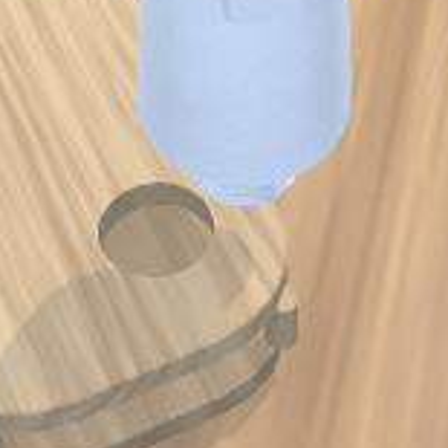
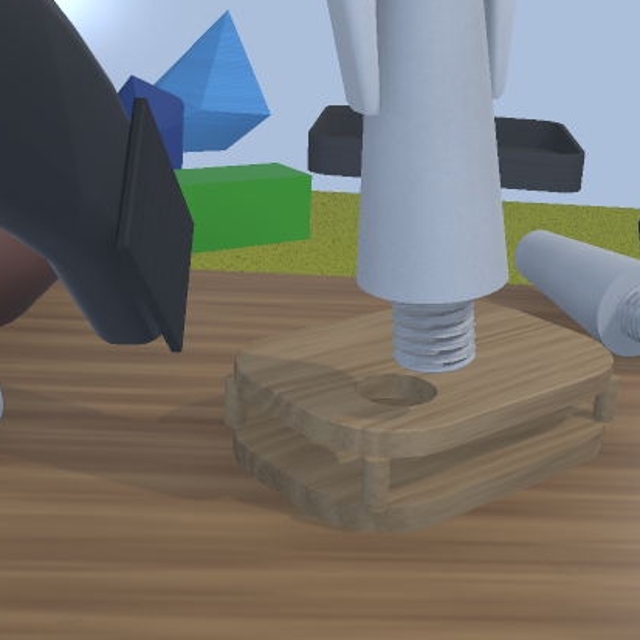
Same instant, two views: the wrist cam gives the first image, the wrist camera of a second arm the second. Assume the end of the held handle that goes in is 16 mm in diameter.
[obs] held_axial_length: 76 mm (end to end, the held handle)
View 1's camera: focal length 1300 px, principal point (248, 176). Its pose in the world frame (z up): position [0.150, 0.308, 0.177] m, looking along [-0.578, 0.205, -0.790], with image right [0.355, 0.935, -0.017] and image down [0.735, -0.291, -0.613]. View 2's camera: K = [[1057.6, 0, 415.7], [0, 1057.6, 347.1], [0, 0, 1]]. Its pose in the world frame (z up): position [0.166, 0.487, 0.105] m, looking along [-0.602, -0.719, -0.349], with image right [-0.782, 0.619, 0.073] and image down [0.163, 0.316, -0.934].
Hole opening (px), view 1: (156, 228)
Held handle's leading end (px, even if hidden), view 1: (244, 161)
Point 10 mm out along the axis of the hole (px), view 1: (151, 187)
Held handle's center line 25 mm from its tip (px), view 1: (244, 54)
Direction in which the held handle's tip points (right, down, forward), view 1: [0.00, 0.52, 0.85]
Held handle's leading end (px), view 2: (434, 357)
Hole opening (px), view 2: (395, 389)
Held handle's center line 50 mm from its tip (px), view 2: (428, 89)
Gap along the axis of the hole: 12.0 mm
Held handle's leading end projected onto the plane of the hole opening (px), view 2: (429, 414)
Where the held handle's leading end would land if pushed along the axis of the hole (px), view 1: (245, 211)
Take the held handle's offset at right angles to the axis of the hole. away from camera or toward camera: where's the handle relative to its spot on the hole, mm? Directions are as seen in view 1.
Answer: away from camera, 1.8 mm
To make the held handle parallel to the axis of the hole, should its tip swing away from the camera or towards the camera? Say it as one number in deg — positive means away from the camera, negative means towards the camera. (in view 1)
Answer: -7
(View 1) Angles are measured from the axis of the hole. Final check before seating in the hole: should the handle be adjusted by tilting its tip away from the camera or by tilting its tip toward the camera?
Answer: It should be adjusted by tilting its tip 7° toward the camera.
